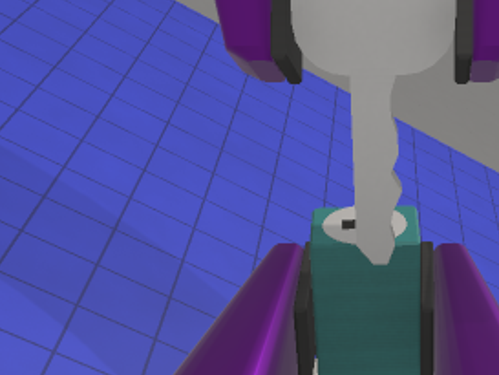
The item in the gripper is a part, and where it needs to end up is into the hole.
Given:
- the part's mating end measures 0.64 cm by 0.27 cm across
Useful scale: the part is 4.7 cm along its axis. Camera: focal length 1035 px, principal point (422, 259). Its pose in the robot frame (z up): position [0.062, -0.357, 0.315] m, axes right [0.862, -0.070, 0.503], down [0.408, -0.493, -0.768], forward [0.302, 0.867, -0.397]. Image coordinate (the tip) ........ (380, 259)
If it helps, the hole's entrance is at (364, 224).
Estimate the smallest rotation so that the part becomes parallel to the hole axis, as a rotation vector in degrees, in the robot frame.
[0, 0, 0]
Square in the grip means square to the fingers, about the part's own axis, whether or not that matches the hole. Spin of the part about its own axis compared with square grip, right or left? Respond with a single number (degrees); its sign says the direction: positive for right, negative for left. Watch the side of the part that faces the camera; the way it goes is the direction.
3
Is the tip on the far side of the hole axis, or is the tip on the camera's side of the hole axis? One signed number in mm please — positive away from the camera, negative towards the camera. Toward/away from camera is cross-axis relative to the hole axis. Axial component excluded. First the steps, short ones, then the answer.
Tip at (380, 259), hole at (364, 224)
Gap along the axis ≈ 0.2 mm
Pushed straight in, it lands at (380, 260)
Its miss has a component of 36.5 px towards the camera
Scale that way ≈ 3.35 px/mm
Offset = 36.5 / 3.35 = 10.9 mm
So: -10.9
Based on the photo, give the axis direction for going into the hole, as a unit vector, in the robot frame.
[0.51, 0.00, -0.86]
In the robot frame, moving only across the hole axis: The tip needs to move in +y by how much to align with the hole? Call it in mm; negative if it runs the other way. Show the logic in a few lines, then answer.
Move right ≈ -2.1 mm, along [0.86, -0.01, 0.51]
Move away from the camera ≈ 10.9 mm, along [0.01, 1.00, 0.01]
y: -2.1 × -0.01 + 10.9 × 1.0 = 10.9 mm
So: 10.9
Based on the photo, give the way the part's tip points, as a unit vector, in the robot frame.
[0.51, 0.00, -0.86]
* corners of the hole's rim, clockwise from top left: (342, 220), (387, 219), (387, 228), (341, 229)
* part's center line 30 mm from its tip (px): (375, 49)
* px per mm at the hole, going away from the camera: 3.1
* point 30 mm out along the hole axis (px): (358, 24)
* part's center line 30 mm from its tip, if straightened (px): (375, 49)
